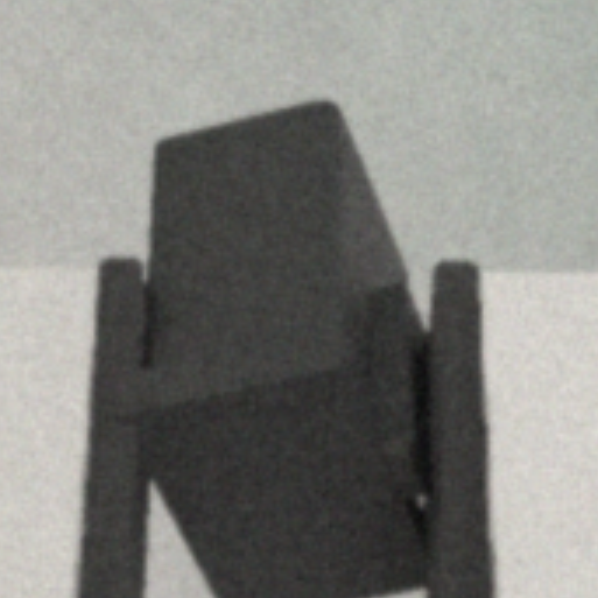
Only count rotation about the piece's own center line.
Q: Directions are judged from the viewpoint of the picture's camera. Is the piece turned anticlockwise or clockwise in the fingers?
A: Anticlockwise

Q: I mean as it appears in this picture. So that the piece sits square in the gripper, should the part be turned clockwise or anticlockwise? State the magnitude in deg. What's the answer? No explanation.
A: 18 degrees clockwise
